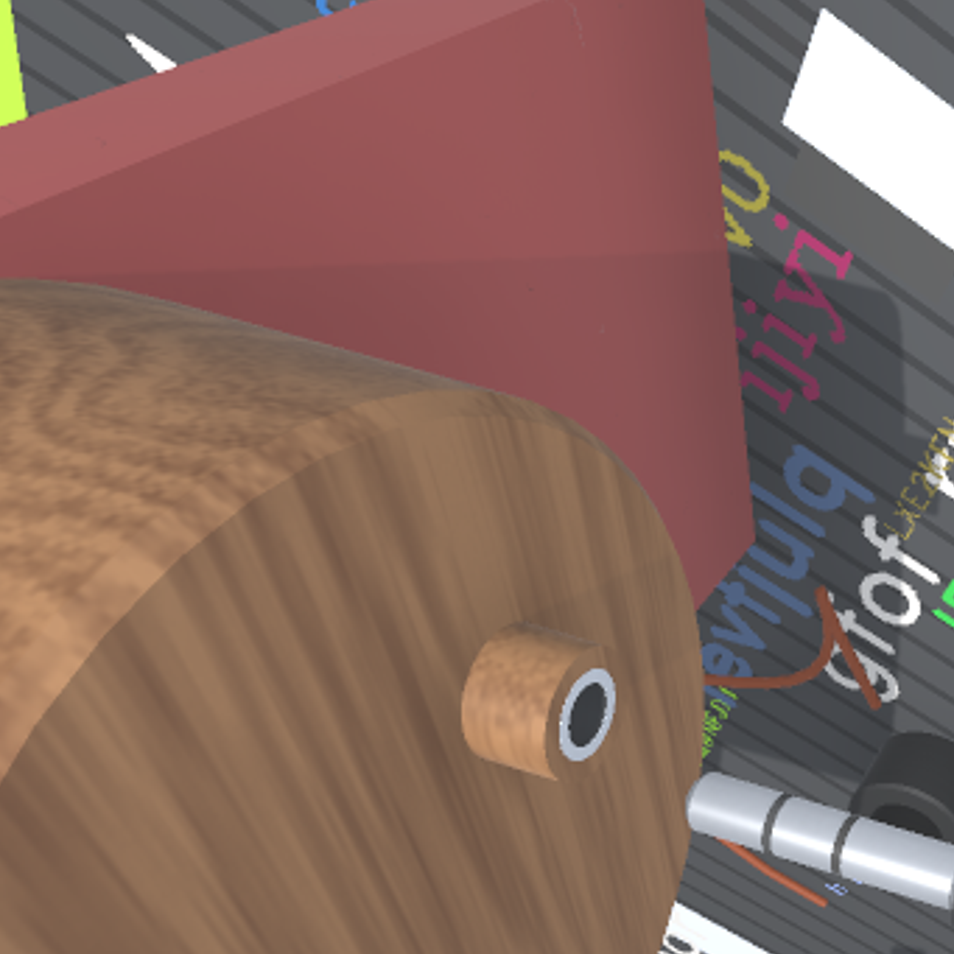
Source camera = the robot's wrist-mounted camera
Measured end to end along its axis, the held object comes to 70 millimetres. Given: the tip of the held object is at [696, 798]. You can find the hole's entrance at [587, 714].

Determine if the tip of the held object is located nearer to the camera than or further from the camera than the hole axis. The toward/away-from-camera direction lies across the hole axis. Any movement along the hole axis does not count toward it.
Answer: further

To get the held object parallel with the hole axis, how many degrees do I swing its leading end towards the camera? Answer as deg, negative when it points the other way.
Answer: 3

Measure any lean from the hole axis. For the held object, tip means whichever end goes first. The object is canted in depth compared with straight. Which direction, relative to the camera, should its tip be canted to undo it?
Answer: Toward the camera

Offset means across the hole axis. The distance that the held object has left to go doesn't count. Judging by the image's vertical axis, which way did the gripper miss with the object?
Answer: Down

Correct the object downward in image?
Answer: No

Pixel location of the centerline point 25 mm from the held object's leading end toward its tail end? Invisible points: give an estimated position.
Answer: [922, 868]

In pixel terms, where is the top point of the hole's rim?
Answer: [598, 682]

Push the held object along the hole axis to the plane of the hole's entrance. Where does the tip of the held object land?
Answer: [595, 768]

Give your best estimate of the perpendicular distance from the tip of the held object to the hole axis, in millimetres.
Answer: 7 mm
